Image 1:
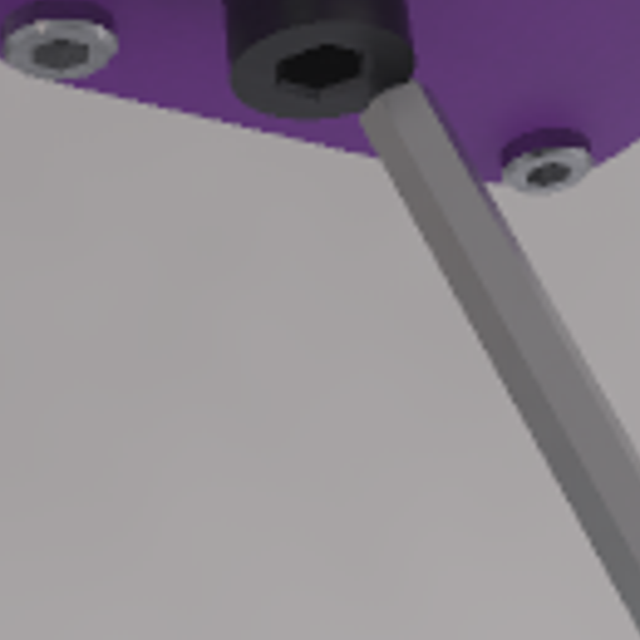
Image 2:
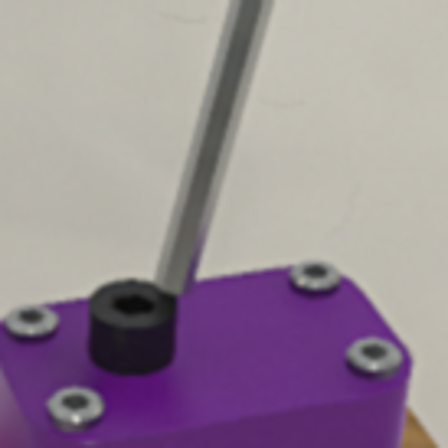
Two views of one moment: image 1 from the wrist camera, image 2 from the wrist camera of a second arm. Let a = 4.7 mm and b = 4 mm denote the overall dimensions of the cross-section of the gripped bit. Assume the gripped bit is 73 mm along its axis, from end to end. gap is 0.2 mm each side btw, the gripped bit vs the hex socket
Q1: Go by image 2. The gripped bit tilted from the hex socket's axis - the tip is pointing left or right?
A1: left
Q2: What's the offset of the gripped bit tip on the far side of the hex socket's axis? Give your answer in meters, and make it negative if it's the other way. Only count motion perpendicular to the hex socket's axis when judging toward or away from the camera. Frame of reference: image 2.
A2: 0.0017
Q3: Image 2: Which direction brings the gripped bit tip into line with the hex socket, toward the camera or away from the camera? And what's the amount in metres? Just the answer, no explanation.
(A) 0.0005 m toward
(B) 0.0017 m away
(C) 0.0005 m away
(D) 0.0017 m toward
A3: D
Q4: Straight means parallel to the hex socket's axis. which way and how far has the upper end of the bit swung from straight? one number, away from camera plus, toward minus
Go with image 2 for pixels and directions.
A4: +15°
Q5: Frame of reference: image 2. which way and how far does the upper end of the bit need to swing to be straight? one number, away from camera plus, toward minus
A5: -15°
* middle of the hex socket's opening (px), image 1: [323, 72]
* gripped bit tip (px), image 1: [393, 100]
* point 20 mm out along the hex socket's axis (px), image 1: [360, 396]
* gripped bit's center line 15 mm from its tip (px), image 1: [512, 313]
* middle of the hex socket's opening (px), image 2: [133, 302]
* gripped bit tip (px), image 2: [171, 289]
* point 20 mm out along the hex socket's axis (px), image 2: [139, 139]
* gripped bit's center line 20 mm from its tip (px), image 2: [220, 115]
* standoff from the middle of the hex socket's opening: 0.0008 m
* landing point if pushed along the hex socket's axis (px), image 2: [171, 296]
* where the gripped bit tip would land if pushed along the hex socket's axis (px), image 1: [391, 89]
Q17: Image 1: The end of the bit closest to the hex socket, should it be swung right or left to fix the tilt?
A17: It should be swung right.
